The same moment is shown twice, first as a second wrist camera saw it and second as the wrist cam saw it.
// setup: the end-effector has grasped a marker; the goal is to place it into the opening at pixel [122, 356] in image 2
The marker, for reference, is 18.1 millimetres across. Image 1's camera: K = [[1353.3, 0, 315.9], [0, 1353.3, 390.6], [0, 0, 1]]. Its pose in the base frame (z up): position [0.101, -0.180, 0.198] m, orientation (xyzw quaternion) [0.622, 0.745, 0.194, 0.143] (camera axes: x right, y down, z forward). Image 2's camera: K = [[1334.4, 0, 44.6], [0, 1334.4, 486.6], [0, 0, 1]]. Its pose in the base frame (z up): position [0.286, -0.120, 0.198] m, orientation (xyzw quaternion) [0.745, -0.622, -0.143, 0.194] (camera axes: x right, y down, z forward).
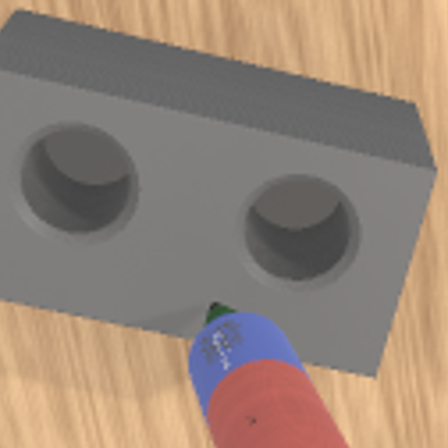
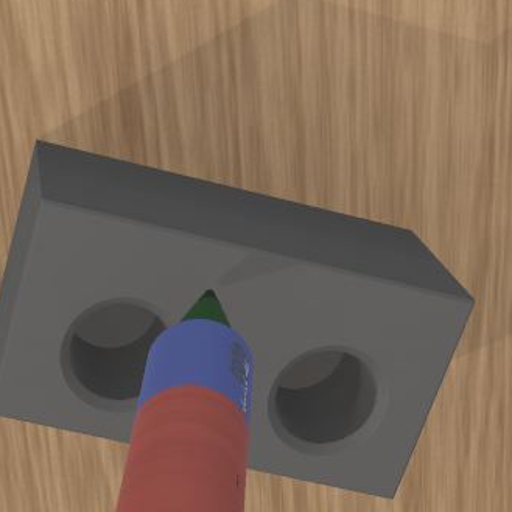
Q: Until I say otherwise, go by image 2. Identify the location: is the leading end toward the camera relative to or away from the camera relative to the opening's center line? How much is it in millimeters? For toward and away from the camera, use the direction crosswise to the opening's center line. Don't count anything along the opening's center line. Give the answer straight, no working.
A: 8 mm toward
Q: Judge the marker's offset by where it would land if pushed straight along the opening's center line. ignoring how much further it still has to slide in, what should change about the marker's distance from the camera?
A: make it farther
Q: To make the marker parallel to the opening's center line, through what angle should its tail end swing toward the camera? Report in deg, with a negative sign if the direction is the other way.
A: +1.7
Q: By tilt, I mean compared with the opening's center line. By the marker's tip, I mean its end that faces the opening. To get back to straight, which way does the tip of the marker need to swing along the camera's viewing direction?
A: Away from the camera
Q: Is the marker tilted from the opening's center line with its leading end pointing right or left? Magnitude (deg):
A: 11.9° right
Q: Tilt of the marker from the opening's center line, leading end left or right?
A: Right
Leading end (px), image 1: (214, 306)
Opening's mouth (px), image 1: (297, 235)
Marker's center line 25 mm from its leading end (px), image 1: (235, 351)
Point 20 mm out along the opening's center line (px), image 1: (299, 276)
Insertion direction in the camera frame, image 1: [-0.03, -0.47, 0.88]
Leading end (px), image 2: (209, 293)
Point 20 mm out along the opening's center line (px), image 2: (130, 398)
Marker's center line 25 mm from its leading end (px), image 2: (201, 354)
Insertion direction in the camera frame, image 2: [-0.03, -0.47, 0.88]
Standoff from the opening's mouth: 2 mm
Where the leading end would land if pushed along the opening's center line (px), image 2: (208, 289)
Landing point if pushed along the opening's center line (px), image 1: (215, 301)
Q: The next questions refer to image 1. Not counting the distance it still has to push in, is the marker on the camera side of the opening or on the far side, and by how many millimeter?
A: On the far side, 14 mm.
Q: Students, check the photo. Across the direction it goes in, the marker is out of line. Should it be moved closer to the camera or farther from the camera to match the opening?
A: Closer
